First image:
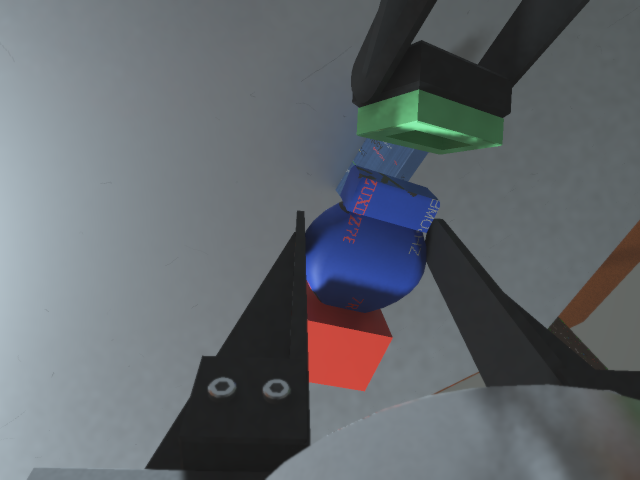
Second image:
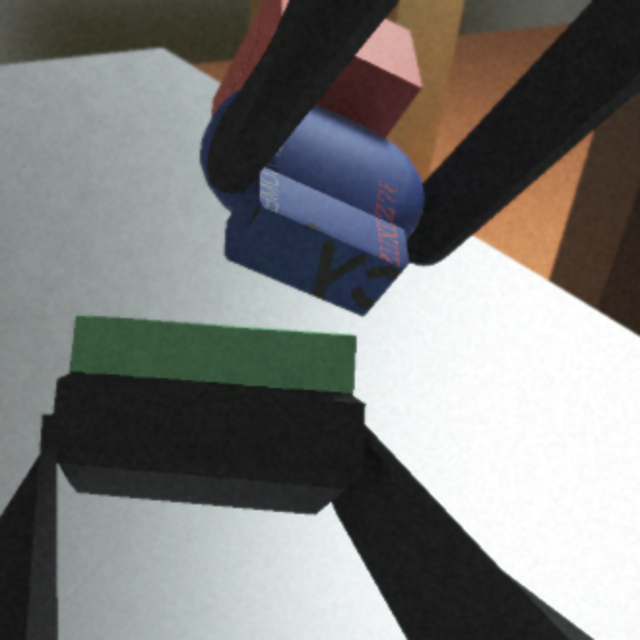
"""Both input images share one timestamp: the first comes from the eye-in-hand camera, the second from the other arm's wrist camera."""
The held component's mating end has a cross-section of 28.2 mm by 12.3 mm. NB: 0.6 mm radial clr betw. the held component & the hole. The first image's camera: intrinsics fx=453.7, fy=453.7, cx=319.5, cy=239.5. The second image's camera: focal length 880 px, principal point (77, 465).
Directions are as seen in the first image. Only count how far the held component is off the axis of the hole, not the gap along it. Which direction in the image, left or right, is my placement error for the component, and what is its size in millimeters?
Left, 10.0 mm
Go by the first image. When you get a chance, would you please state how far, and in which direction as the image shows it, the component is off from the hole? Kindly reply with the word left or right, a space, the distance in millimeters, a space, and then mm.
left 10.0 mm
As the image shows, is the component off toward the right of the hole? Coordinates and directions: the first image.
No
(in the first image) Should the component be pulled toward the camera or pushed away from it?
pushed
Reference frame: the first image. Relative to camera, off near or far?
Near
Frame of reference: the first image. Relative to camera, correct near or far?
Far
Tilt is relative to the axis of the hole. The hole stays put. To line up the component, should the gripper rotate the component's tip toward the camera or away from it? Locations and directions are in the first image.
Rotate the tip 20.8° away from the camera.
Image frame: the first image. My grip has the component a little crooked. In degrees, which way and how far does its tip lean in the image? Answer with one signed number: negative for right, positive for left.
-21.3°
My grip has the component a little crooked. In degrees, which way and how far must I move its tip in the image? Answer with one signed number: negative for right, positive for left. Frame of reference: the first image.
21.3°
